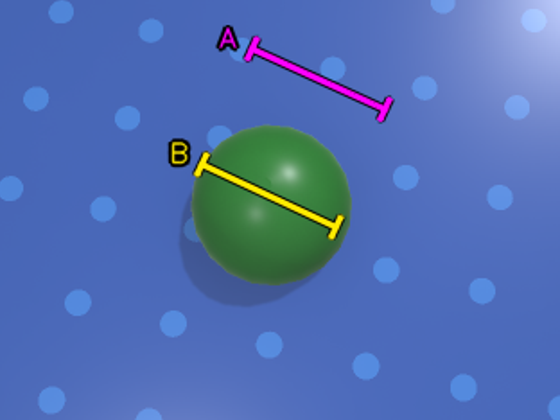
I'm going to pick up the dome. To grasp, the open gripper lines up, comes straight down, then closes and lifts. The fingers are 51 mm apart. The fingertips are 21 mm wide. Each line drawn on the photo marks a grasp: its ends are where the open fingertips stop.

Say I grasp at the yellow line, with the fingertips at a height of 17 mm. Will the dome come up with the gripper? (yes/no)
no
